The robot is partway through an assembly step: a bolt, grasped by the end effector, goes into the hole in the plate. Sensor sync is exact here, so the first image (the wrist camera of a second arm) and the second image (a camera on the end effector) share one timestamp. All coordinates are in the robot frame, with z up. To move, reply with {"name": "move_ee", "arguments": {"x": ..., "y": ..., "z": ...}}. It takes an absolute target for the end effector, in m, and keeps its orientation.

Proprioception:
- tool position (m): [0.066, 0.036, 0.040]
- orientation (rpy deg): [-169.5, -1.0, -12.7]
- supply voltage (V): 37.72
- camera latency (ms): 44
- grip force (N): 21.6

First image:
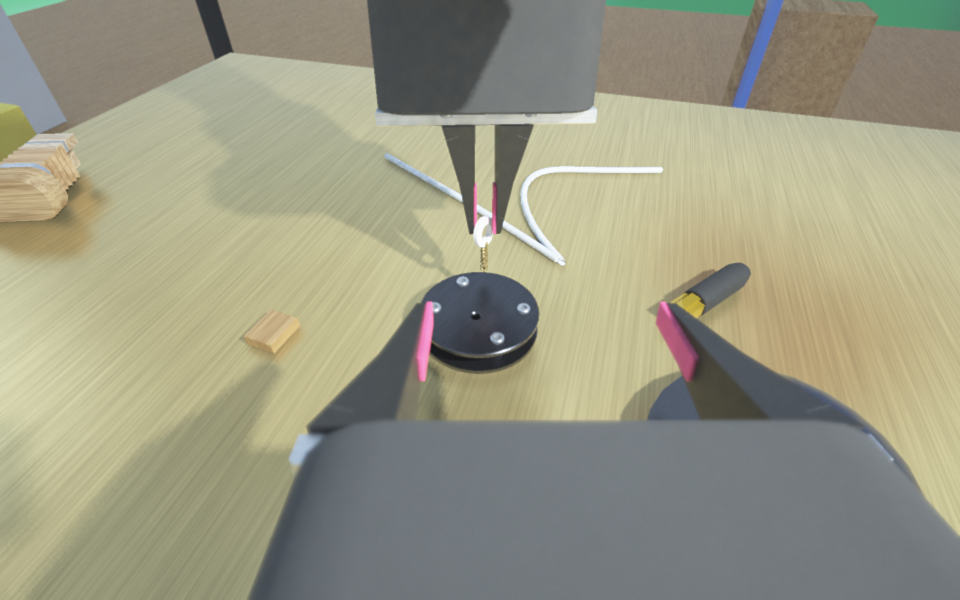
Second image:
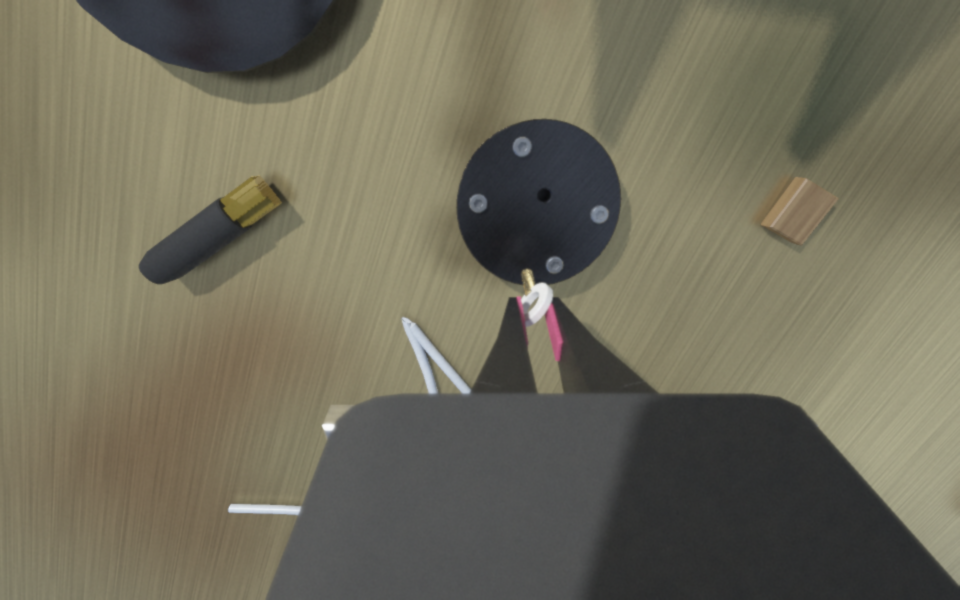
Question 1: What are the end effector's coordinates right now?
[0.066, 0.036, 0.040]
